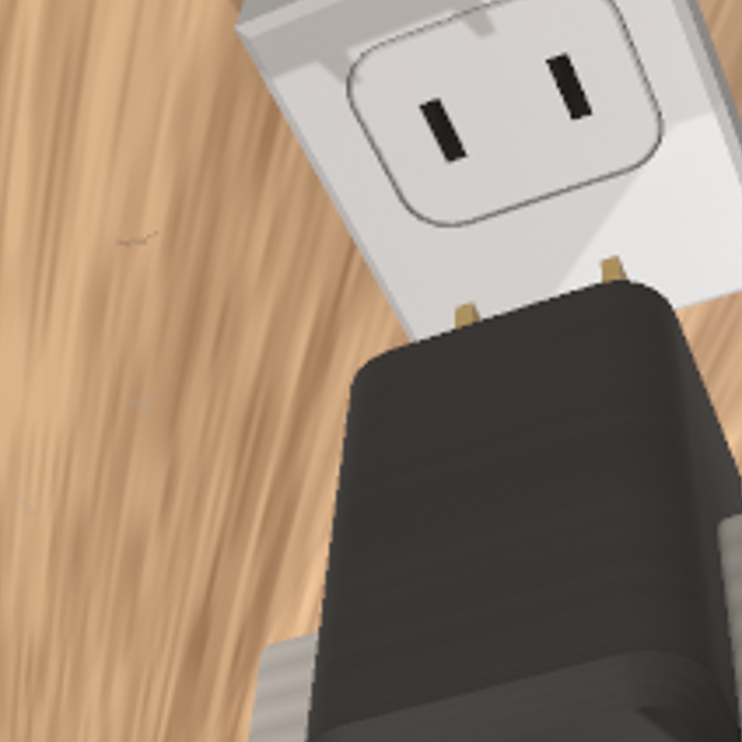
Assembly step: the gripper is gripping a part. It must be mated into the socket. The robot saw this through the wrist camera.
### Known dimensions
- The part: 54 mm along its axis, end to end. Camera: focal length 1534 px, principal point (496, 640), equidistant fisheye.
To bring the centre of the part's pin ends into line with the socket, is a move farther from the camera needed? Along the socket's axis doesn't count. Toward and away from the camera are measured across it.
no
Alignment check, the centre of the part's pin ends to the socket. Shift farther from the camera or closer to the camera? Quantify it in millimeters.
closer, 6 mm
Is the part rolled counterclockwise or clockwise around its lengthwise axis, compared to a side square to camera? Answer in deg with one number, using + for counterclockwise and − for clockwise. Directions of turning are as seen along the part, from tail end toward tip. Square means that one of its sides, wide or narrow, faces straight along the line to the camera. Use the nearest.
+20
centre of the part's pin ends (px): (549, 307)
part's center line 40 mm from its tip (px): (556, 672)
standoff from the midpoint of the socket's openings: 24 mm
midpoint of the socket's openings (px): (506, 109)
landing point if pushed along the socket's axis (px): (546, 163)
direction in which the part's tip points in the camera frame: [0.01, -0.74, 0.67]
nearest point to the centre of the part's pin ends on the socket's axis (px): (503, 247)
